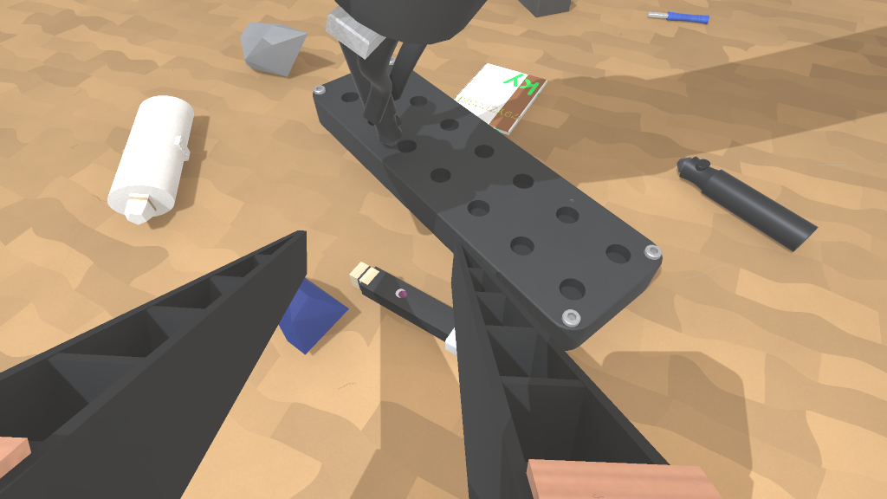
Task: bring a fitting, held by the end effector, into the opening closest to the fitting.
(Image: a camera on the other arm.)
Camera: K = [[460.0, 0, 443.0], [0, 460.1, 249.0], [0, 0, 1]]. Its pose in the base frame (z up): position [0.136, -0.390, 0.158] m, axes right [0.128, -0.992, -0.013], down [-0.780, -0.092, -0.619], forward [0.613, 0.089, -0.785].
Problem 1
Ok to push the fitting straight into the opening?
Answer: No. Tilt the fitting's top 10.1° right, pivoting on its tip. Move the fitting 6 mm right and 2 mm to the near side. Then guide it straight in.
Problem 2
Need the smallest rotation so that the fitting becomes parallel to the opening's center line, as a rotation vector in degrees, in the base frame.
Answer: [10, 2, 0]
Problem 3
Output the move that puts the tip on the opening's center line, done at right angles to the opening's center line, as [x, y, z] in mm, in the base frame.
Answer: [-0.6, -6.9, 0.0]
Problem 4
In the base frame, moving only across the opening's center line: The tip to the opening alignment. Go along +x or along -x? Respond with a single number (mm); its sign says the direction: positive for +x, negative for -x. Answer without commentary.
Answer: -1
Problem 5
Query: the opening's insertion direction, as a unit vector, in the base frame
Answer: [0.00, 0.00, -1.00]
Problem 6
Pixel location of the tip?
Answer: (392, 143)
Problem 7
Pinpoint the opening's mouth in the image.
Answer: (406, 146)
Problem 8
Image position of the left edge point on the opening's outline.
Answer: (396, 147)
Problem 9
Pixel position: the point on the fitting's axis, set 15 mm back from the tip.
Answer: (383, 117)
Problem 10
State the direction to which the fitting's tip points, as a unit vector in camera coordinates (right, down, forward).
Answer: [0.19, 0.60, 0.78]
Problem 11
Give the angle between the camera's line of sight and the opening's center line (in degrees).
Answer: 51.1°
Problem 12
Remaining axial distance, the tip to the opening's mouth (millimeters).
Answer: 0 mm
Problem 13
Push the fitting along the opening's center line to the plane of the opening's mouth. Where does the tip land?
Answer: (393, 144)
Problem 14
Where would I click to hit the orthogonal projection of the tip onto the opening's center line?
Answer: (406, 145)
